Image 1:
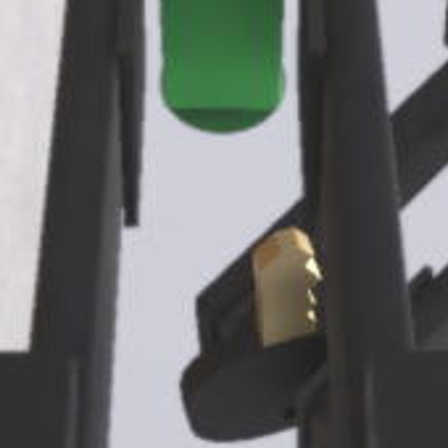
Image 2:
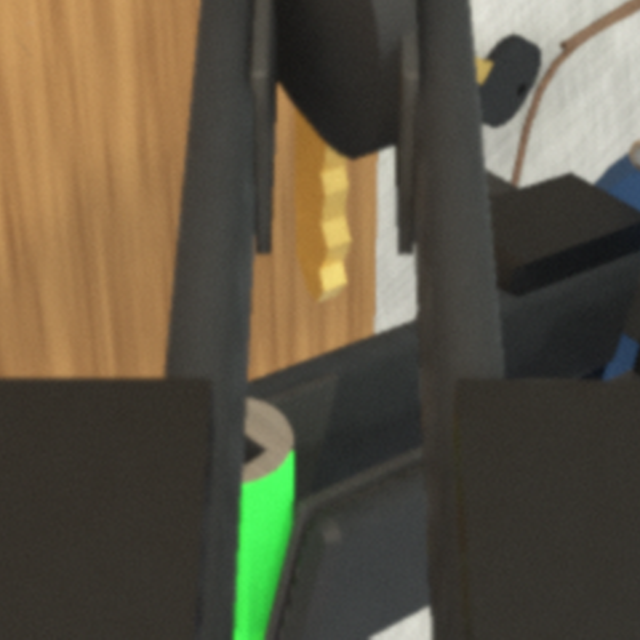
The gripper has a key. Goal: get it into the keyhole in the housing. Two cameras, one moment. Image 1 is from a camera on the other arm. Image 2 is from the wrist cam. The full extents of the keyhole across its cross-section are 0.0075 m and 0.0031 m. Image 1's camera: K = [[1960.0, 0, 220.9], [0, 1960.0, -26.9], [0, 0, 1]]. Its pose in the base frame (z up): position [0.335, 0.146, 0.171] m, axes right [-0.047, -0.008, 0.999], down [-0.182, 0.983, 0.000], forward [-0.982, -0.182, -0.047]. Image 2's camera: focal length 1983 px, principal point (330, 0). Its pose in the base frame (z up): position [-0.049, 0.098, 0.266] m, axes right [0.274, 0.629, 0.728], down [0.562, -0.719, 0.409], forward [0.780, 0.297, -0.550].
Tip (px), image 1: (287, 239)
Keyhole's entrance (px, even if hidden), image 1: (222, 80)
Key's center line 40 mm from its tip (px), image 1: (289, 385)
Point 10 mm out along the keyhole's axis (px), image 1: (223, 135)
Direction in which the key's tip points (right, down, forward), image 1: [-0.04, -0.56, -0.82]
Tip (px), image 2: (323, 292)
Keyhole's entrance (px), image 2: (232, 439)
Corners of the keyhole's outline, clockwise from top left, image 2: (197, 429), (218, 414), (267, 450), (246, 465)
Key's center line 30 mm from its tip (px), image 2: (322, 56)
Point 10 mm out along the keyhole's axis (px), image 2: (231, 369)
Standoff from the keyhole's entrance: 21.1 mm
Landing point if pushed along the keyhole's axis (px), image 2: (319, 444)
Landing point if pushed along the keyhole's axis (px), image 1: (292, 132)

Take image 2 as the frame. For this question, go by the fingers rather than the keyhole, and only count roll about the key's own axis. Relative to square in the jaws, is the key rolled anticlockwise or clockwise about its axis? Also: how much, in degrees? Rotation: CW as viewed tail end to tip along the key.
Anticlockwise, 29°

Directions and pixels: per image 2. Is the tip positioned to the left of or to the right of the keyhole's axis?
Right

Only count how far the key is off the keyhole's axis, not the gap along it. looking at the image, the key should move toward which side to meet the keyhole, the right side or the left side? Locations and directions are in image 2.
the left side

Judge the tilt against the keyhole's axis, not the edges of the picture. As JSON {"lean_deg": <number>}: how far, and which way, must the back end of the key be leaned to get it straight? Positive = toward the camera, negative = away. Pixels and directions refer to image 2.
{"lean_deg": -4}

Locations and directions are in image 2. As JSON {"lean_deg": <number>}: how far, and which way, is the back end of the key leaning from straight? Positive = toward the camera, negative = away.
{"lean_deg": 4}

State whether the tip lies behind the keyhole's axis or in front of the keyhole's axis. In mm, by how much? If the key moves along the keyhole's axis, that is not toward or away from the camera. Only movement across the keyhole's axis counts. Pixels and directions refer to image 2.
In front, 0.6 mm

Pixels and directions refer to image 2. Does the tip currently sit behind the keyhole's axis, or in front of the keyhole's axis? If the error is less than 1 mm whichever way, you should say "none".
none

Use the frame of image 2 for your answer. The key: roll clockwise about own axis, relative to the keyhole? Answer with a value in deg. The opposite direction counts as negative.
+18

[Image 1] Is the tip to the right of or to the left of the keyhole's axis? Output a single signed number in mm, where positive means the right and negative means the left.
+7.0

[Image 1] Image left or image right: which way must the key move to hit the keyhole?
Image left
